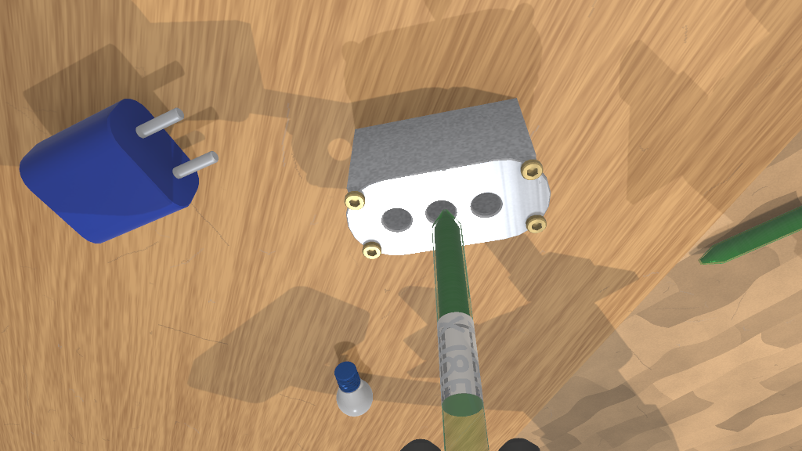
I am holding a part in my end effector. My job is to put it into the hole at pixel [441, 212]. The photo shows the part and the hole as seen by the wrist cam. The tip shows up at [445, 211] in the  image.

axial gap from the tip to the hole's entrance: 1.1 cm
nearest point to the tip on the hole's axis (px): [442, 234]
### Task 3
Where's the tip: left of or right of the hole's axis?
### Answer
right
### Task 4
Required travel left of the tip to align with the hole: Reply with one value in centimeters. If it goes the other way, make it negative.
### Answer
0.1
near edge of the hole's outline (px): [440, 201]
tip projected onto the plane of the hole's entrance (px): [443, 191]
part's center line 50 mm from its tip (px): [457, 345]
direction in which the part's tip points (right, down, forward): [0.01, -0.64, 0.77]
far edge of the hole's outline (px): [442, 224]
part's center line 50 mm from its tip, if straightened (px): [457, 345]
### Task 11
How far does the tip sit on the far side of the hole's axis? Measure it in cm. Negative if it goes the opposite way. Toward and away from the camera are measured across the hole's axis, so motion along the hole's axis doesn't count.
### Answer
-0.9
